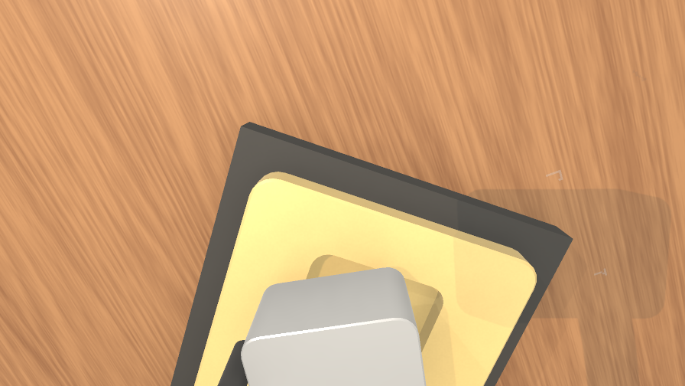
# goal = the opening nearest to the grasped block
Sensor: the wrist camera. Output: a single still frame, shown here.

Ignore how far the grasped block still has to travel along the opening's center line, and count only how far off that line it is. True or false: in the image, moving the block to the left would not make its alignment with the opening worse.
False
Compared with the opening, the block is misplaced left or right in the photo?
Left
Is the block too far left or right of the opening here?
left
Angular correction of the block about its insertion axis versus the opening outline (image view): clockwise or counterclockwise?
clockwise
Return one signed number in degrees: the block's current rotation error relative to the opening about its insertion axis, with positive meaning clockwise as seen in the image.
-29
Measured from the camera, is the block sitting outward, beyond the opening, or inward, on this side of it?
Inward
